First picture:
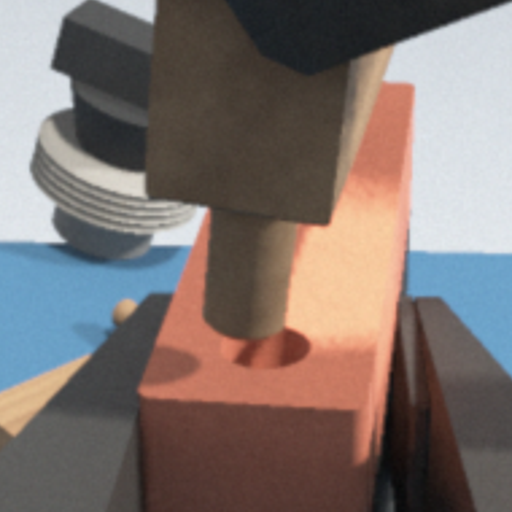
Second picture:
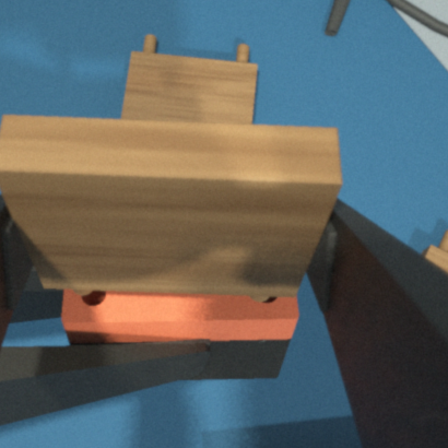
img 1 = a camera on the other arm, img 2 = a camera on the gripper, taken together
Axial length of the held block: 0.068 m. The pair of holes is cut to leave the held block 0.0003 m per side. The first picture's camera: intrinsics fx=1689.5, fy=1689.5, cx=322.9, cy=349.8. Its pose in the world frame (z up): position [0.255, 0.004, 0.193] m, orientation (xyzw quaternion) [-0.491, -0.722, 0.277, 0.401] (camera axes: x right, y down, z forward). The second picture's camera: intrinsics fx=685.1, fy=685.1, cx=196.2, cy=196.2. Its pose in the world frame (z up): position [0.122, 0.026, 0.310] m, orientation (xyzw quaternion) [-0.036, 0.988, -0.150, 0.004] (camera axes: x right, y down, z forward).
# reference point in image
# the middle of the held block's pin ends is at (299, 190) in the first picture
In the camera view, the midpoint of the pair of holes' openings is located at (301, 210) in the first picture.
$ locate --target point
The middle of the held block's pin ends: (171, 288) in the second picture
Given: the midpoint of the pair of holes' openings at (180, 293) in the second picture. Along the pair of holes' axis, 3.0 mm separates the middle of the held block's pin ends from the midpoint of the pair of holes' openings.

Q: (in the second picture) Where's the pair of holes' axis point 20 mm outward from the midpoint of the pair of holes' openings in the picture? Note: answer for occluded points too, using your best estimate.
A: (180, 256)
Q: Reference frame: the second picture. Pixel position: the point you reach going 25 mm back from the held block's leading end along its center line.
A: (170, 249)
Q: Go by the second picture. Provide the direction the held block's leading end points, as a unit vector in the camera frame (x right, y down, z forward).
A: [-0.03, 0.49, 0.87]
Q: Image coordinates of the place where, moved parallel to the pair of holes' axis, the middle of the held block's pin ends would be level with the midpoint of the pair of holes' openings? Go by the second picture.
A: (171, 294)
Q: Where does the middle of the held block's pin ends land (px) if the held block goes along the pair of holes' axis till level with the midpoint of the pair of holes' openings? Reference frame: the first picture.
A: (299, 223)
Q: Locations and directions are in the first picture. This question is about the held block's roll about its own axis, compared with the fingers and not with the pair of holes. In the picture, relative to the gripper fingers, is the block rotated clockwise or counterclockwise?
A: It's rotated clockwise.
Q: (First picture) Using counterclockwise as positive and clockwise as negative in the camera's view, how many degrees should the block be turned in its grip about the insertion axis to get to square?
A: +2.1°
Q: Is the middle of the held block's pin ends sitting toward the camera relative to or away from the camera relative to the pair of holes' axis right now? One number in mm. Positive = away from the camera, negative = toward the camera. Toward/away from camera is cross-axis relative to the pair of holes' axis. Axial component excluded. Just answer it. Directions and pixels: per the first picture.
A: -2
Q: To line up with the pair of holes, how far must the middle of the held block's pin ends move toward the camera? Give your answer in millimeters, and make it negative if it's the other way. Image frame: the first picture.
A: -2
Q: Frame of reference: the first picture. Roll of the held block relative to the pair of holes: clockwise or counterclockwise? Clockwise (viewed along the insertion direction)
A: Clockwise
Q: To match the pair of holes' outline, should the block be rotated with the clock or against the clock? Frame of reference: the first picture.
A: against
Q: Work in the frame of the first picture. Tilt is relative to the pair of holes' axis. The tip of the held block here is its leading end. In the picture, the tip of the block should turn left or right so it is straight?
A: right
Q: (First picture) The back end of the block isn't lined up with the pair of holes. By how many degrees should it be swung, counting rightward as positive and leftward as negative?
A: -5.7°
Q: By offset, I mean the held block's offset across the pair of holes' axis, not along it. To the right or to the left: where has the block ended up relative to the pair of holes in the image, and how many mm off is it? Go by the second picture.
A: To the left, 2 mm
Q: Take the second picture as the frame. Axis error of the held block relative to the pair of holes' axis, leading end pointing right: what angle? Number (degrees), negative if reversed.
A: 0.0
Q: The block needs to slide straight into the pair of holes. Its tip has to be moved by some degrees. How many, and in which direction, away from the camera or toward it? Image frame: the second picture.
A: 5.7 degrees, toward the camera.
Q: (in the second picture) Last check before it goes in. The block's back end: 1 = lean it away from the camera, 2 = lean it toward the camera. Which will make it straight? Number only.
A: 1
